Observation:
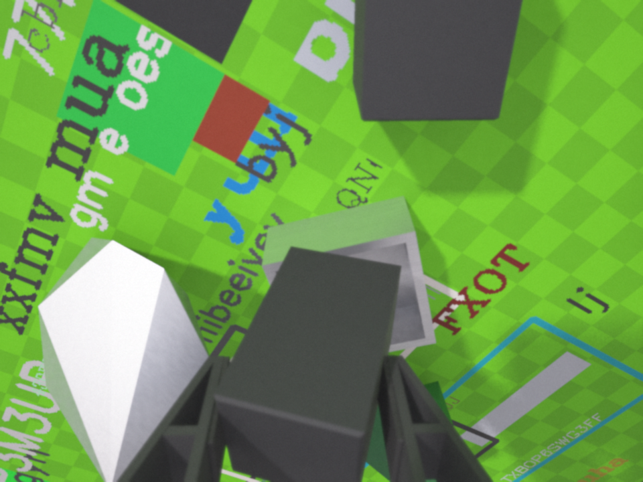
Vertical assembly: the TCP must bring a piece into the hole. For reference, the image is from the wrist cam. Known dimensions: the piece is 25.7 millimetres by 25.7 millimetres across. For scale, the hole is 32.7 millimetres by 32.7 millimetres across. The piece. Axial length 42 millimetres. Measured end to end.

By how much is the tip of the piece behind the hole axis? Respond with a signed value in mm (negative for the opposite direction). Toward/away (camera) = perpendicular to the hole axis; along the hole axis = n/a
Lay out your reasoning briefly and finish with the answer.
Tip at (343, 294), hole at (354, 306)
Gap along the axis ≈ 4.6 mm
Pushed straight in, it lands at (342, 282)
Its miss has a component of 24.9 px toward the viewer
Scale that way ≈ 3.01 px/mm
Offset = 24.9 / 3.01 = 8.3 mm
Answer: -8.3
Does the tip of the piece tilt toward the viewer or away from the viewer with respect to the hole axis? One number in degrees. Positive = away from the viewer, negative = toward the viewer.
-4
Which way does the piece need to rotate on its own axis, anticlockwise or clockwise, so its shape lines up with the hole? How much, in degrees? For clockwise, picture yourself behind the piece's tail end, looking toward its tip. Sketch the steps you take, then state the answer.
Across its tip, its midline runs from (296, 284) to (393, 303)
Matched to the hole, that would run from (298, 294) to (393, 293)
So it's rolled about 16° clockwise
Answer: anticlockwise, 16°
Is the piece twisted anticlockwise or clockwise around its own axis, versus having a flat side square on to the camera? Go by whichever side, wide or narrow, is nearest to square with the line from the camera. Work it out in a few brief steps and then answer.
Across its tip, its midline runs from (296, 284) to (393, 303)
Square to the camera, that would run from (296, 277) to (391, 310)
So it's rolled about 12° anticlockwise
Answer: anticlockwise
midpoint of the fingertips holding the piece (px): (306, 377)
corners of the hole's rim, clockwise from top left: (275, 271), (406, 242), (425, 338), (310, 360)
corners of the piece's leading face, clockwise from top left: (294, 247), (398, 265), (389, 337), (297, 318)
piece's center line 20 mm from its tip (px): (321, 358)
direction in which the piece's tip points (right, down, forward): [0.27, -0.60, 0.75]
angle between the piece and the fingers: 19°
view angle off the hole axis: 41°
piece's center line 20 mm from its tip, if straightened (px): (348, 355)
